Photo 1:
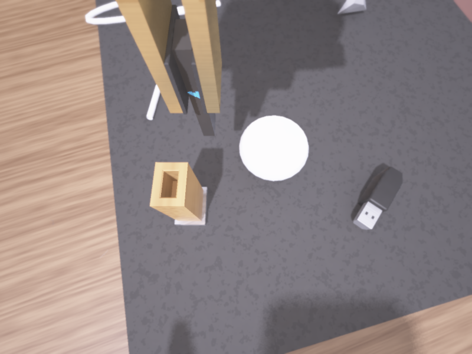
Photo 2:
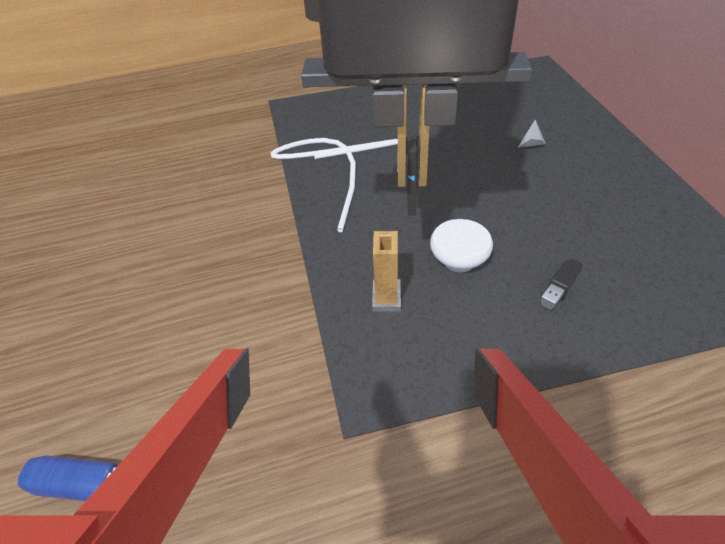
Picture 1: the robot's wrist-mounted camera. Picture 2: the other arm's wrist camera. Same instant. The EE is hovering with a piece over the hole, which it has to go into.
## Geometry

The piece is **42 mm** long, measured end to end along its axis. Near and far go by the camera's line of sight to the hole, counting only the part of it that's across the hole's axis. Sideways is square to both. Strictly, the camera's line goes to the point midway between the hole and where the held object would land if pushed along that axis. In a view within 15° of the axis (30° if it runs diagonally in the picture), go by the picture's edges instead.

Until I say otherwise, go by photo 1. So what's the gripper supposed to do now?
Shift the piece 24.2 mm left and 14.8 mm closer to the camera. Then slide it straight in.
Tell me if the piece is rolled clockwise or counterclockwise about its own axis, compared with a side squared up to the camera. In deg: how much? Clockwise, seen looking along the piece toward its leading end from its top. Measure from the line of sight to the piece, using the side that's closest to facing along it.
clockwise, 17°
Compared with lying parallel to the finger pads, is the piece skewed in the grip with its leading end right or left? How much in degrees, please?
right, 1°
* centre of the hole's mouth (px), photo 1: (169, 183)
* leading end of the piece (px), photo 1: (209, 125)
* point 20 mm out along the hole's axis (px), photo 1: (149, 164)
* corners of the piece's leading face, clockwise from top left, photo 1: (204, 115), (215, 115), (214, 135), (203, 136)
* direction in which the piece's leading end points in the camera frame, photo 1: [0.04, 0.29, 0.96]
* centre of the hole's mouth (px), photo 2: (385, 242)
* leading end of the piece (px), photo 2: (411, 210)
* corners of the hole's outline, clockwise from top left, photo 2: (380, 235), (391, 235), (391, 249), (379, 249)
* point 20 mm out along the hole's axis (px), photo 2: (384, 213)
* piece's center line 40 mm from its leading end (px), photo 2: (411, 150)
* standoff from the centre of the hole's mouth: 1.4 mm
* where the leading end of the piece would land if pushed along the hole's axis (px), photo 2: (411, 211)
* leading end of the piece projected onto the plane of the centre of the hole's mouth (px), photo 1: (210, 127)
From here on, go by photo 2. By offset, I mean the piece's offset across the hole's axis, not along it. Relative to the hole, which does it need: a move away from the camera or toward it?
toward
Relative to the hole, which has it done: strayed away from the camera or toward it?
away
